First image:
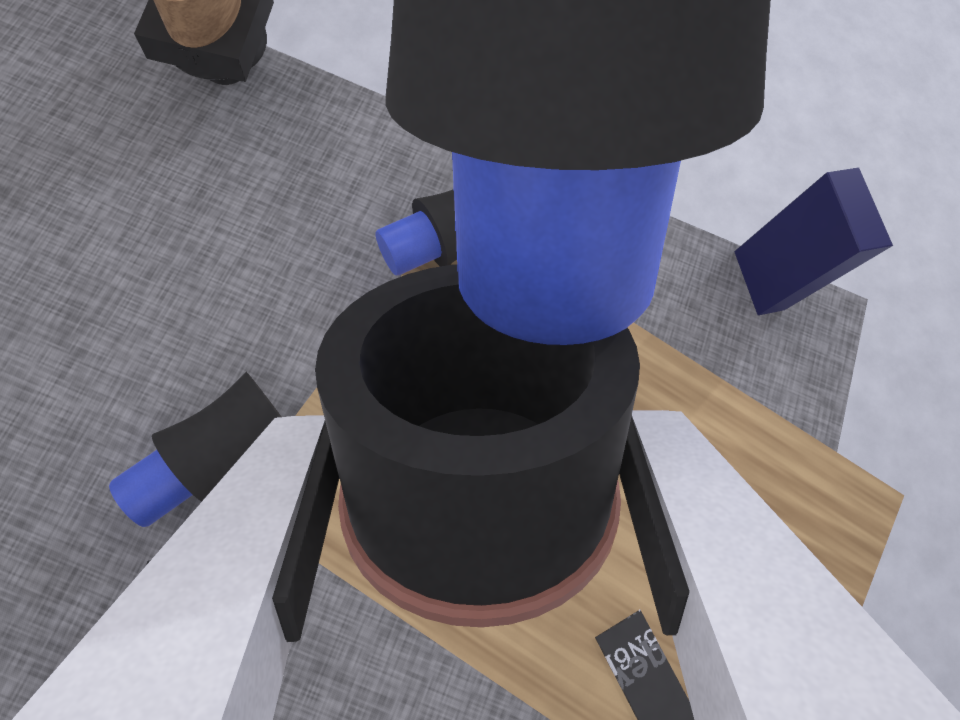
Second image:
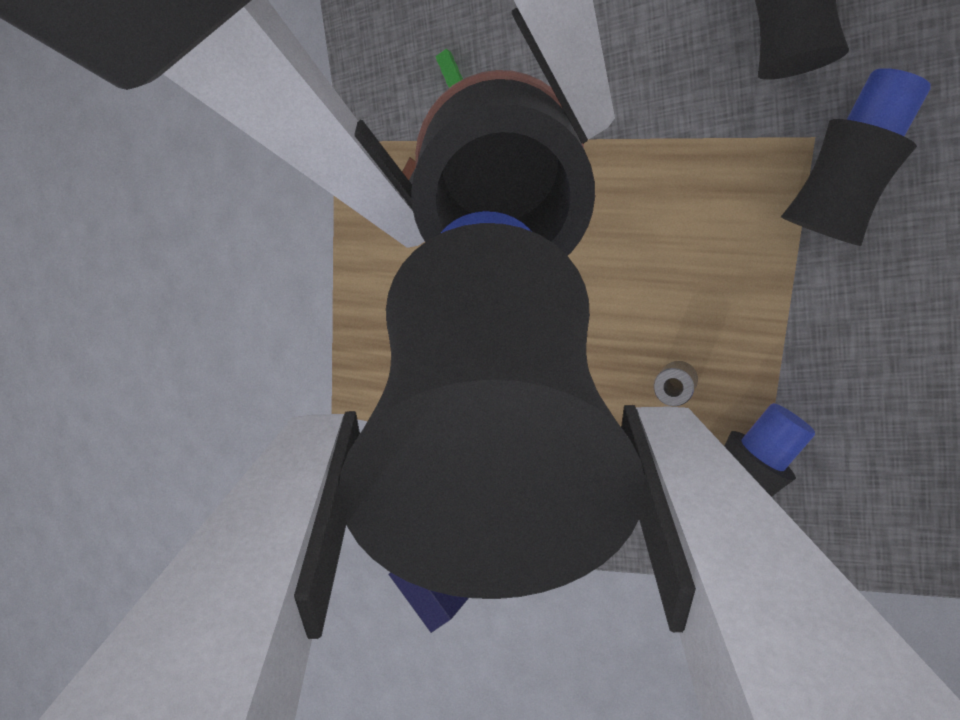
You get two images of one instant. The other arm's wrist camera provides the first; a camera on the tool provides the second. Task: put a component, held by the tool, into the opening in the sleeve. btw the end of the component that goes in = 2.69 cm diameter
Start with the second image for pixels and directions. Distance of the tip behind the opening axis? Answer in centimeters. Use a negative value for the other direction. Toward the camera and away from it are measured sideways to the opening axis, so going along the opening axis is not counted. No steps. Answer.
+1.4
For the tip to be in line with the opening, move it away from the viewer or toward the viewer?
Toward
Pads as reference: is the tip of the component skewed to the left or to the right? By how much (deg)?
0°
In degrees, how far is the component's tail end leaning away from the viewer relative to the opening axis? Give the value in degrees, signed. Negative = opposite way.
-1
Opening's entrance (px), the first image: [477, 348]
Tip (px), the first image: [554, 285]
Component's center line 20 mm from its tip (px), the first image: [564, 147]
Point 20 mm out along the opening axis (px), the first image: [475, 209]
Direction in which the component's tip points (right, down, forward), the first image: [0.02, 0.75, 0.67]
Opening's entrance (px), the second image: [503, 201]
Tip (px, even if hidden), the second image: [486, 264]
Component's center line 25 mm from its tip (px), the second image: [487, 316]
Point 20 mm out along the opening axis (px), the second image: [506, 236]
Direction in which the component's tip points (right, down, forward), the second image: [0.00, -0.55, 0.84]
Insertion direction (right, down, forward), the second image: [0.00, -0.57, 0.83]
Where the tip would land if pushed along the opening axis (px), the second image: [486, 258]
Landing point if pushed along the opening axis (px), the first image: [553, 303]
